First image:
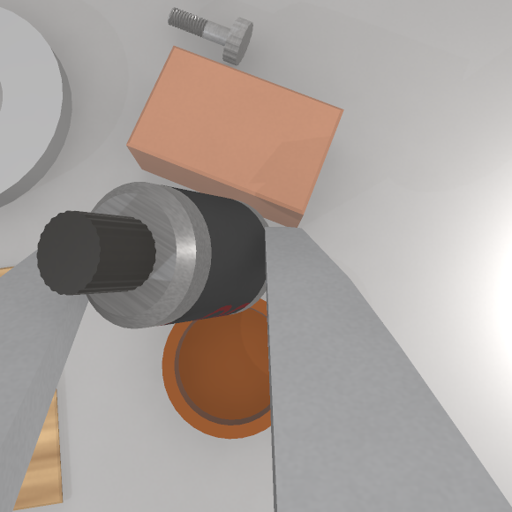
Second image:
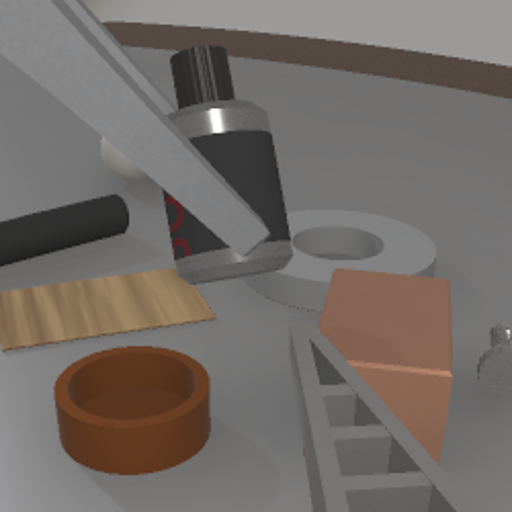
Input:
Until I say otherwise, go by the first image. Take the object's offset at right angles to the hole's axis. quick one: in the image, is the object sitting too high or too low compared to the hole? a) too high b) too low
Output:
a

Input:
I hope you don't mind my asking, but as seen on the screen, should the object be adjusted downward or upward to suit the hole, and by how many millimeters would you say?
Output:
Downward, 21.1 mm

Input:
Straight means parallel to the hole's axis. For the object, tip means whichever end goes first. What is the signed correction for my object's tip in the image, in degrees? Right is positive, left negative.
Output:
-27°

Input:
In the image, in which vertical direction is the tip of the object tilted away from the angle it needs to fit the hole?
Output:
Up
